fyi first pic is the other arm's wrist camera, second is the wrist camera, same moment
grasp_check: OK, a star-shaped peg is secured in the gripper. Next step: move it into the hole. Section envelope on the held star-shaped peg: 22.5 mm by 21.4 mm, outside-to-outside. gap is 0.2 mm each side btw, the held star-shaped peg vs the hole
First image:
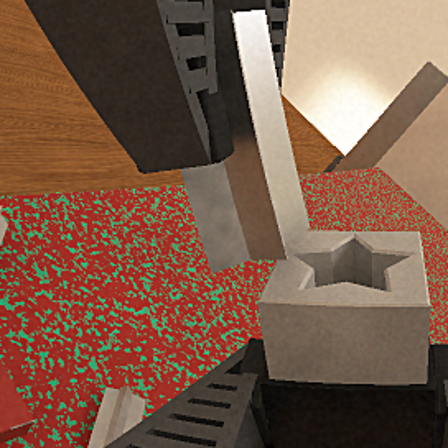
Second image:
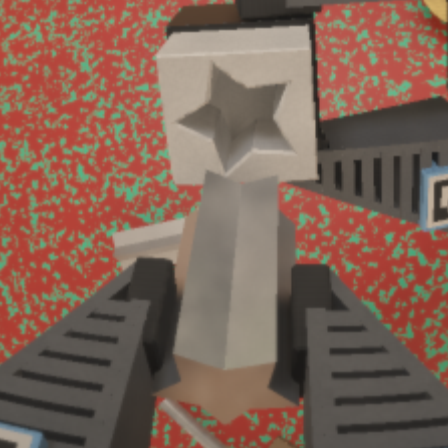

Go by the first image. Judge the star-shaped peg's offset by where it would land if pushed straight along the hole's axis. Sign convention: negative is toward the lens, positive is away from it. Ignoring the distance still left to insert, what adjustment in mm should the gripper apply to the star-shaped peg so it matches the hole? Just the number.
-5
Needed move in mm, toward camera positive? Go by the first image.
5 mm
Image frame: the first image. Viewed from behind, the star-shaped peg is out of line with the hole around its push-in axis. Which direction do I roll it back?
Clockwise
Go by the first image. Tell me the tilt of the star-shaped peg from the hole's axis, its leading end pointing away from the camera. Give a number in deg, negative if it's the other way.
-2
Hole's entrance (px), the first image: (349, 262)
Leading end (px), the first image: (254, 245)
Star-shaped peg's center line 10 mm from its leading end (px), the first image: (240, 197)
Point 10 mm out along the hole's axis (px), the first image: (347, 213)
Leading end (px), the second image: (240, 208)
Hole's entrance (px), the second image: (238, 121)
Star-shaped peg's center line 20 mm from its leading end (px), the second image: (234, 281)
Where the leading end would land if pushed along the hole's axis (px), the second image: (241, 202)
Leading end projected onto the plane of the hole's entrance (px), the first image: (255, 255)
